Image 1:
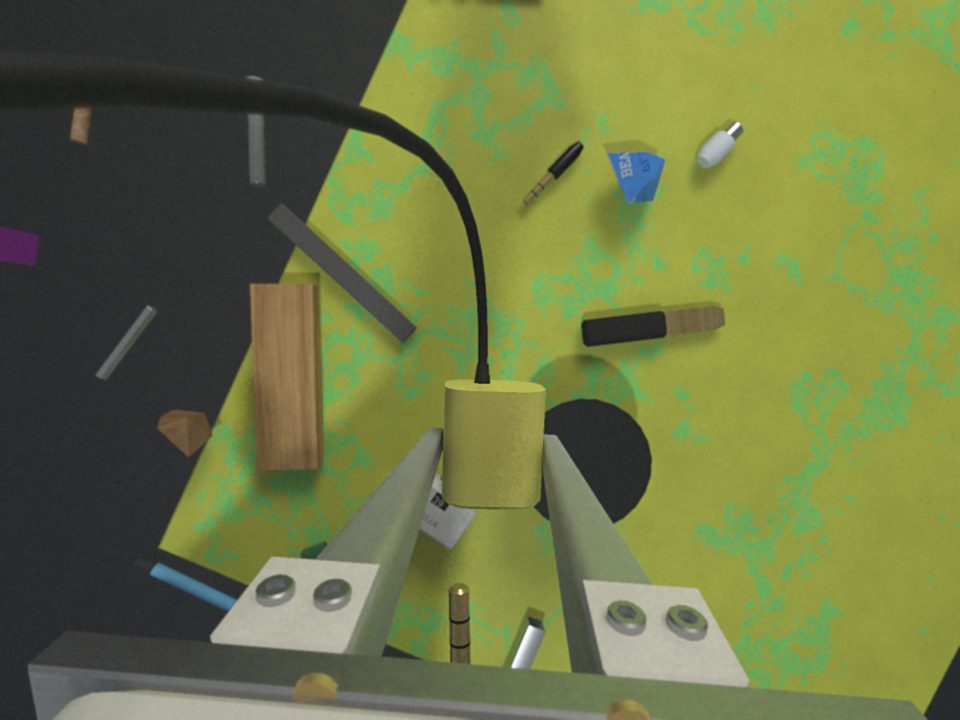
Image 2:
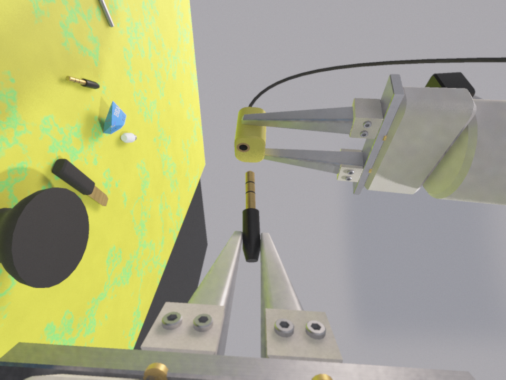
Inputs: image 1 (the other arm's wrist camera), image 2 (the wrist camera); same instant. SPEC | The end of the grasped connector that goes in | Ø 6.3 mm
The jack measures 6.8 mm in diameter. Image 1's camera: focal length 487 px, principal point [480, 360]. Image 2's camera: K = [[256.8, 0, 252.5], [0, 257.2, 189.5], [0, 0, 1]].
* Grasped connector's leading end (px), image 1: [458, 586]
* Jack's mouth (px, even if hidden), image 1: [478, 489]
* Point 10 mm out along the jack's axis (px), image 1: [476, 520]
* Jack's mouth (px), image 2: [243, 147]
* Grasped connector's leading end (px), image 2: [249, 172]
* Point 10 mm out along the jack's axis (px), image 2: [242, 157]
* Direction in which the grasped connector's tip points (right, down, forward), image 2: [-0.03, -0.85, 0.52]
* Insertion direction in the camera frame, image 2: [0.05, -0.82, 0.57]
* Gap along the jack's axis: 28 mm
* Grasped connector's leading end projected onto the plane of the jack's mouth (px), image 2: [252, 143]
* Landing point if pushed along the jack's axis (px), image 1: [462, 497]

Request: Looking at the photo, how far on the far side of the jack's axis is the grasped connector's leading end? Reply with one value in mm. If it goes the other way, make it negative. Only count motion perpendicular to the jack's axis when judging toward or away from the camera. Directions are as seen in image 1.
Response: -7

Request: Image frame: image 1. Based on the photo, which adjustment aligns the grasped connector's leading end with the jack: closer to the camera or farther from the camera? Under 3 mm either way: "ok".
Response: Farther

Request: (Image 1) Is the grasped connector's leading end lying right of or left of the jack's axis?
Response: Left

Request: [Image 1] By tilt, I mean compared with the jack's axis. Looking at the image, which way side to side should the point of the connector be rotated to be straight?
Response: Right

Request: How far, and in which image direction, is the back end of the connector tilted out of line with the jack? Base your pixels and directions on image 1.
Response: 3° to the right

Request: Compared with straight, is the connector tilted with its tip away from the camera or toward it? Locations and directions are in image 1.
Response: It's tilted with its tip away from the camera.

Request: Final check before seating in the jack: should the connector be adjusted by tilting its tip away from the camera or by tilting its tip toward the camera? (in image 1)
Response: It should be adjusted by tilting its tip 4° toward the camera.
